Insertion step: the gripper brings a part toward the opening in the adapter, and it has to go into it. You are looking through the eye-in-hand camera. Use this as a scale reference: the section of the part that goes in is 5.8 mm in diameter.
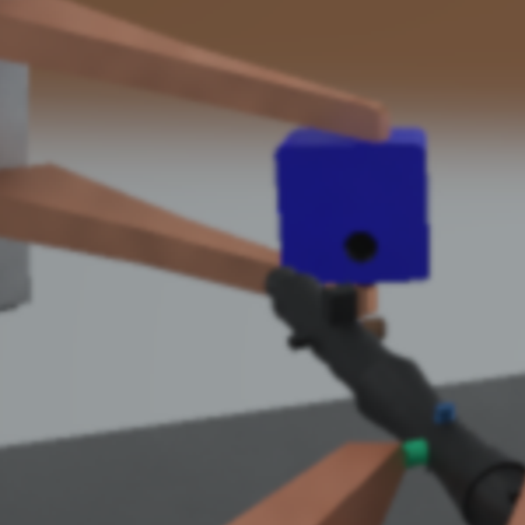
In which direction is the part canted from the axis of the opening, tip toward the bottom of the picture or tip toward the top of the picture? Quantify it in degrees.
14° up

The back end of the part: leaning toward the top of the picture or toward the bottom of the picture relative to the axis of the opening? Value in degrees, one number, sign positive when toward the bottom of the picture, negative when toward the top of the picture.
+14

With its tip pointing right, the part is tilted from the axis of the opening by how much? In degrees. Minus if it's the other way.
-26

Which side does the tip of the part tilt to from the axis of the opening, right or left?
Left

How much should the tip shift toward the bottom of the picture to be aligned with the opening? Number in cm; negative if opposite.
+0.6

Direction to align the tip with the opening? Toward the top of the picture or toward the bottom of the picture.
Down

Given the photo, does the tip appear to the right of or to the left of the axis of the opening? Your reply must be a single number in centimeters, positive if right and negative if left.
-0.9

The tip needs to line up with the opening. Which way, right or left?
Right
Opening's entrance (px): [360, 246]
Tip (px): [279, 280]
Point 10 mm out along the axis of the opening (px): [358, 256]

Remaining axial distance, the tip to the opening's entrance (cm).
Can't tell exactly when looking along the axis: roughly 3.5 to 6.5 cm. A look from the side would help.
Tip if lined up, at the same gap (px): [345, 313]
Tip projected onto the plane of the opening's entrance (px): [308, 219]
